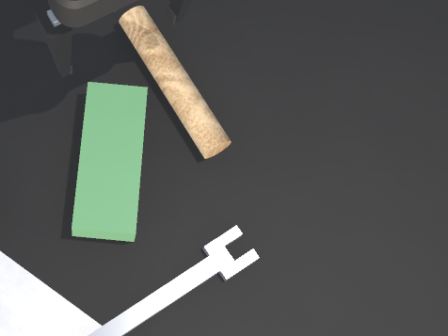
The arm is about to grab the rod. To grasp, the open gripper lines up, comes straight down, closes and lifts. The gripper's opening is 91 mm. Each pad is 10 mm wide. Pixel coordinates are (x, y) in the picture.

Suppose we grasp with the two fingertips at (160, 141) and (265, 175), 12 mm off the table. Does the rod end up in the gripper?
No.
